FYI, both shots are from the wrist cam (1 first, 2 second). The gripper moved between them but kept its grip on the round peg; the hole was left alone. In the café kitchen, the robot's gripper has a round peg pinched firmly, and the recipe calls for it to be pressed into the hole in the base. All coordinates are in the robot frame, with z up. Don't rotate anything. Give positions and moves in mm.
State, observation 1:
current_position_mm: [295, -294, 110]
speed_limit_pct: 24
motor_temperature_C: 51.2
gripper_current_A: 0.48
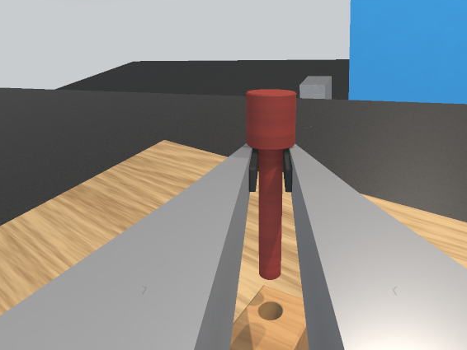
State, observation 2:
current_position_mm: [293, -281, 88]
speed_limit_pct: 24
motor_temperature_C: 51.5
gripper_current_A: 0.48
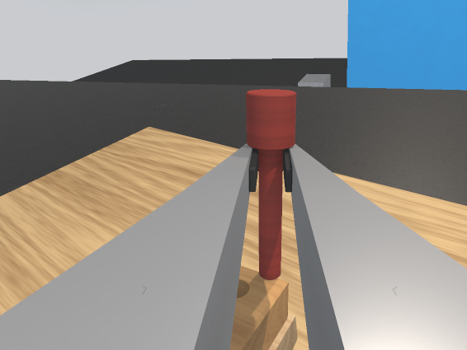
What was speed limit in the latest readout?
24%
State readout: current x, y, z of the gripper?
[293, -281, 88]
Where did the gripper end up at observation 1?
[295, -294, 110]
